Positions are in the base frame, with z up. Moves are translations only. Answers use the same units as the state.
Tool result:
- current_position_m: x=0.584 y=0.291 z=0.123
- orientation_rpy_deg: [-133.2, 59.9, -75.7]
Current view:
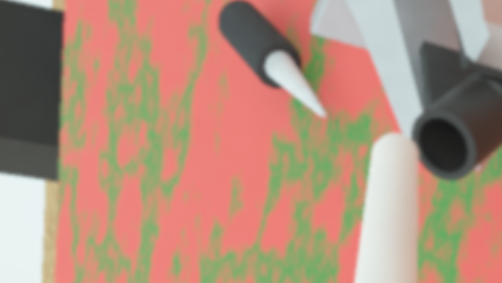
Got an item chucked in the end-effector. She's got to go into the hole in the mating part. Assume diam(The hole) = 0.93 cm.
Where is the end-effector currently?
x=0.584 y=0.291 z=0.123
